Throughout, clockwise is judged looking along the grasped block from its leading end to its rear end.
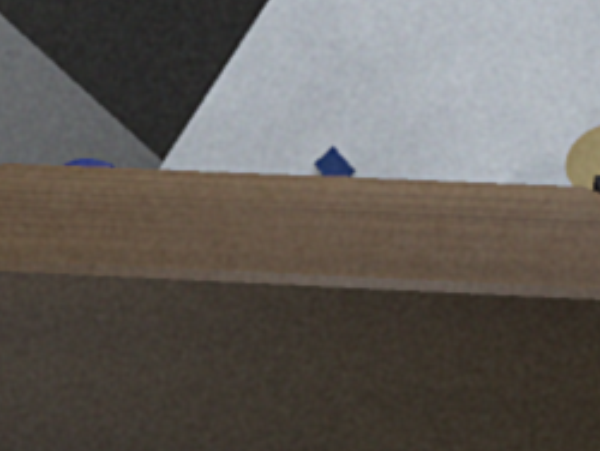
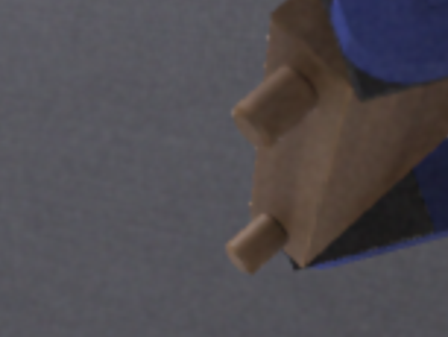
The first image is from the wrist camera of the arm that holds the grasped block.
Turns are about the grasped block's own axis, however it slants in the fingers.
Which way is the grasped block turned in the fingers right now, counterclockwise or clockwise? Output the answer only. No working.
counterclockwise
